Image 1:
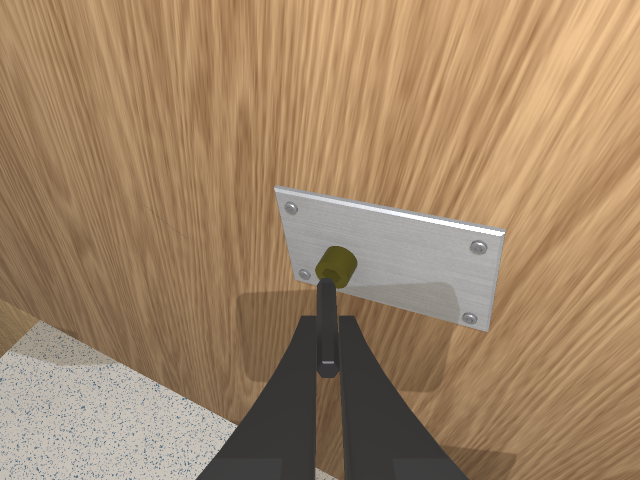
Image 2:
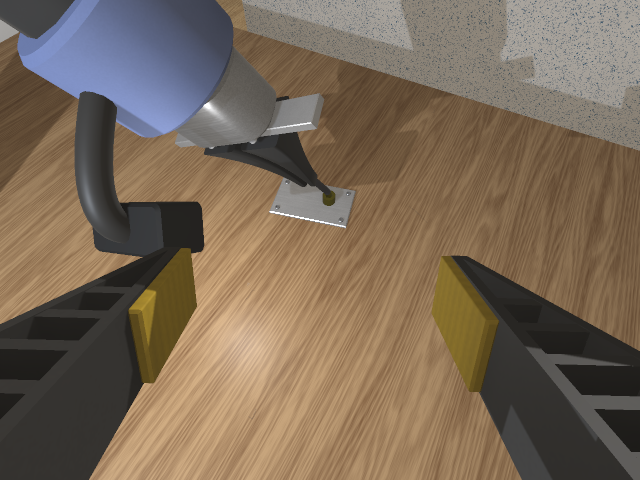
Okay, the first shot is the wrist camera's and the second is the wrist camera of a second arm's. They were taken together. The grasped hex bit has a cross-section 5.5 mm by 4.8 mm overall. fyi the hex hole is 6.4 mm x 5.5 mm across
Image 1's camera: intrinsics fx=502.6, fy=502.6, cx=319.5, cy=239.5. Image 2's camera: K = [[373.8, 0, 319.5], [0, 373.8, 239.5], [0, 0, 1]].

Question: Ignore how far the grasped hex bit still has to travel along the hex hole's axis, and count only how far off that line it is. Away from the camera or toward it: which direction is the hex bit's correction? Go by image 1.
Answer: Away from the camera.
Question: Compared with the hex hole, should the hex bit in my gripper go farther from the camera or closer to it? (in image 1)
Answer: It should go farther from the camera.
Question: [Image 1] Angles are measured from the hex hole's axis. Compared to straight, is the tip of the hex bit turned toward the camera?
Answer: No
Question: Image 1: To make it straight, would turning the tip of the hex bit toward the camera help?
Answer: Yes
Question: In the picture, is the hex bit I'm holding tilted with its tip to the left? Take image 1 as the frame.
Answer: Yes
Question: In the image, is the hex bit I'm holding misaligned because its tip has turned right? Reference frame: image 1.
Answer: No
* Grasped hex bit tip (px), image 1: (326, 284)
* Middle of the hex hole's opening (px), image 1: (331, 275)
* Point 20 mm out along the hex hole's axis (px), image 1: (301, 326)
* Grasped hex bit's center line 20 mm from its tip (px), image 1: (327, 324)
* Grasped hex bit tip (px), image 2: (328, 192)
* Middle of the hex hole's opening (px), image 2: (328, 195)
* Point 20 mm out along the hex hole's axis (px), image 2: (329, 178)
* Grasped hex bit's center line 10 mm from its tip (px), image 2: (322, 187)
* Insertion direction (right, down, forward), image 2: [0.01, 0.54, 0.84]
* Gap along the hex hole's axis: 4 mm
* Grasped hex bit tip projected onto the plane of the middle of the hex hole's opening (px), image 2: (328, 195)
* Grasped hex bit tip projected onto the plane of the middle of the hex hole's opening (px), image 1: (332, 274)
